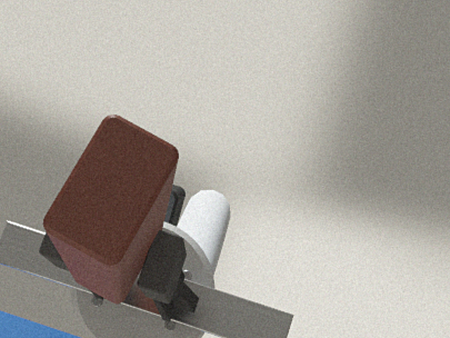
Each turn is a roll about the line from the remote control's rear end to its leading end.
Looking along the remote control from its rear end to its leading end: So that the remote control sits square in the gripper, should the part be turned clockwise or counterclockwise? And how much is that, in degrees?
10 deg clockwise
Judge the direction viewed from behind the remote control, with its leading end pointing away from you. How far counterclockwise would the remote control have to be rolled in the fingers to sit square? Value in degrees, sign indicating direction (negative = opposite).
-10
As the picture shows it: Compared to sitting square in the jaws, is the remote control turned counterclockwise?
No
